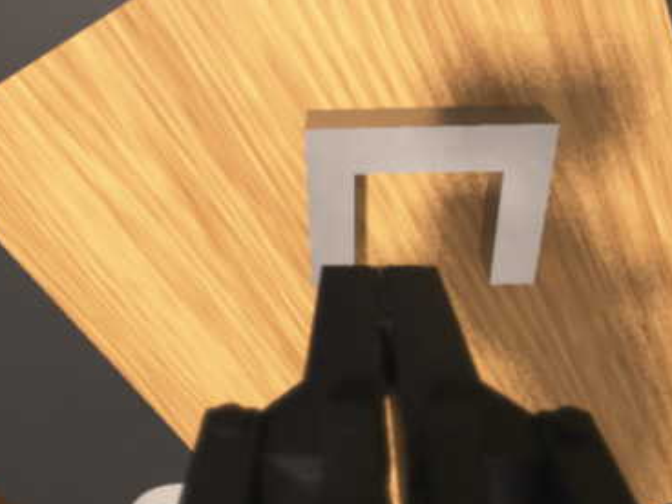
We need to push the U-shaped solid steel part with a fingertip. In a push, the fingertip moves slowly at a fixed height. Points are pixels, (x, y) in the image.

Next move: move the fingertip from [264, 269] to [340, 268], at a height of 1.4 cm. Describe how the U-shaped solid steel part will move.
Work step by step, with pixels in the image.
In the image, it goes mostly right.
The center of mass is at [423, 182].
The push's line passes below the center of mass.
Pushing right, below the center of mass, turns it counterclockwise.
Answer: It slides, and turns counterclockwise by about 10° (seen from above).
